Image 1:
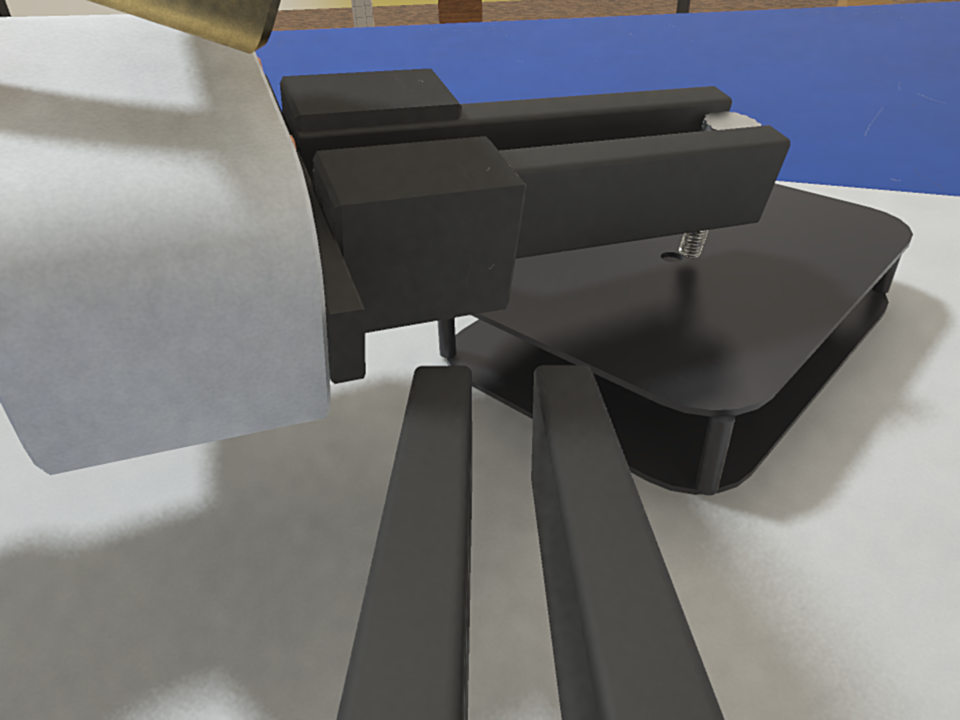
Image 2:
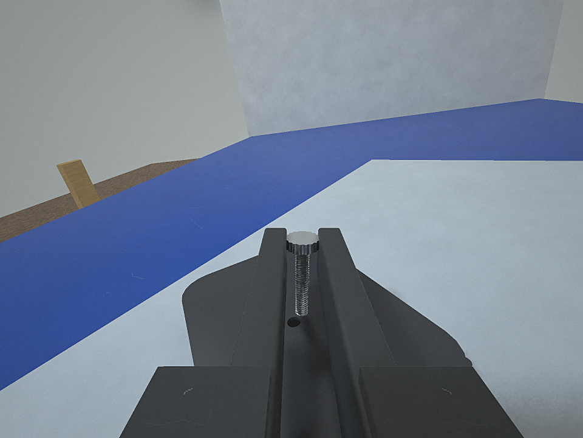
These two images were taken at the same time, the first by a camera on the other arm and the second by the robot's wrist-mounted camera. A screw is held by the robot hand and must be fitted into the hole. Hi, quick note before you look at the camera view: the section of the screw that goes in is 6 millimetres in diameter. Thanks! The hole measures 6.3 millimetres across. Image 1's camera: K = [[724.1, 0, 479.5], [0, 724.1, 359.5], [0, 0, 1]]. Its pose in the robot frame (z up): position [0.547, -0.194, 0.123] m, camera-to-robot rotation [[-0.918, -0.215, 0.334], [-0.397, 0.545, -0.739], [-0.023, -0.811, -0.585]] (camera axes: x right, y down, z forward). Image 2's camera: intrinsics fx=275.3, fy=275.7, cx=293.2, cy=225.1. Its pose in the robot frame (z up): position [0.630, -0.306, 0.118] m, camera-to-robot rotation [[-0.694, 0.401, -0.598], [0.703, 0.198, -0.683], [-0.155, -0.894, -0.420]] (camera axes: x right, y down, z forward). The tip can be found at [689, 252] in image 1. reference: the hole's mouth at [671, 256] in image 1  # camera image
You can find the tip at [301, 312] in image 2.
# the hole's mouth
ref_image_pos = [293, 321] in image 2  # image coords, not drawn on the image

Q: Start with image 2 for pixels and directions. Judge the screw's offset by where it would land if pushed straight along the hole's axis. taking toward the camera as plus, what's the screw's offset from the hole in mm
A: -2.0 mm
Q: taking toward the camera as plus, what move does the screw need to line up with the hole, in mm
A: +2.0 mm
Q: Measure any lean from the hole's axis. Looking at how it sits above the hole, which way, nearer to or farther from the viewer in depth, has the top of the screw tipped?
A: Away from the viewer
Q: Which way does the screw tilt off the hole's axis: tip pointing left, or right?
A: Left
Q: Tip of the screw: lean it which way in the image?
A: Right
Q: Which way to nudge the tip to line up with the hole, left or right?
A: Left
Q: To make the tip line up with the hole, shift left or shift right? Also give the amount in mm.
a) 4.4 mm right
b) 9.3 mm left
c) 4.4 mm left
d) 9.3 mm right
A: c
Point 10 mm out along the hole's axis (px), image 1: [676, 224]
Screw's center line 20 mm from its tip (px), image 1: [711, 189]
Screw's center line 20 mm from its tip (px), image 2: [302, 275]
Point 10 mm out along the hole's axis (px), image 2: [290, 305]
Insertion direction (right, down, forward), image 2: [0.16, 0.89, 0.42]
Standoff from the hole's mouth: 2.8 mm
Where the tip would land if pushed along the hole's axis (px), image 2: [302, 316]
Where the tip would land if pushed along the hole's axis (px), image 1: [687, 261]
